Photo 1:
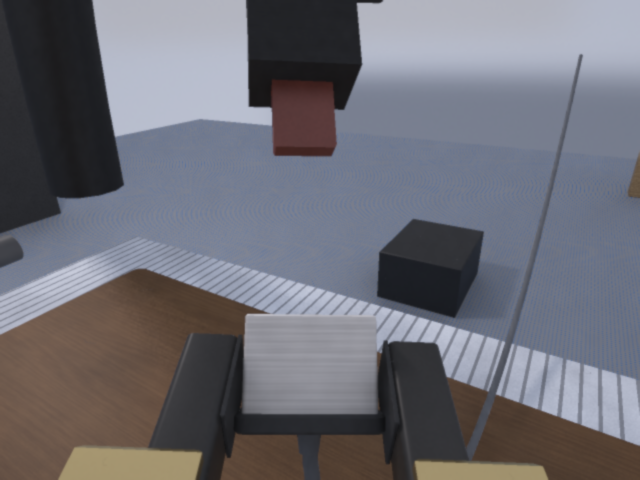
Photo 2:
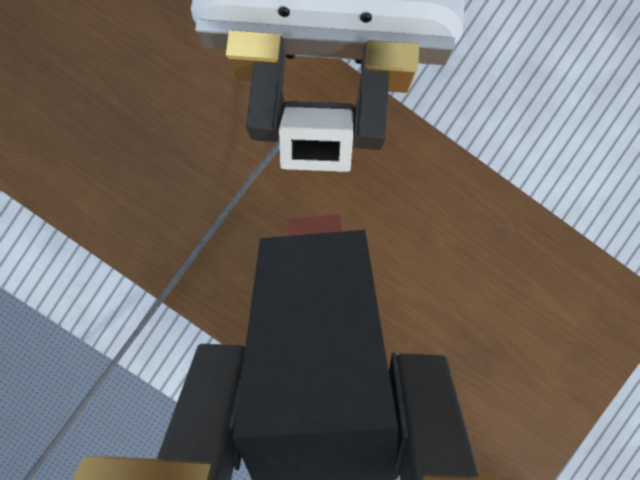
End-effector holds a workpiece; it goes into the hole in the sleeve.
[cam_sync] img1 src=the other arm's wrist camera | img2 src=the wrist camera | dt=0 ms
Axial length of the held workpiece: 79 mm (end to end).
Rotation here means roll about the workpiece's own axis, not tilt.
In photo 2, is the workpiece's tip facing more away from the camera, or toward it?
away

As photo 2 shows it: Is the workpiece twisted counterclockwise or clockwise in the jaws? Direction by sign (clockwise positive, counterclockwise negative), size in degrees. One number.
-6.4

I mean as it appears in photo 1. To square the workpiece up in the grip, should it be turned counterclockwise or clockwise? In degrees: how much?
counterclockwise, 6.4°

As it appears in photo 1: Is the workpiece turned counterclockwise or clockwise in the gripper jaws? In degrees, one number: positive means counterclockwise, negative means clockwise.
-6.4

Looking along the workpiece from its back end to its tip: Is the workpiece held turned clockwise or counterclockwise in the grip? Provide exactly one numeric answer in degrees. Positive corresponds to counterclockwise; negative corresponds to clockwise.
6.4
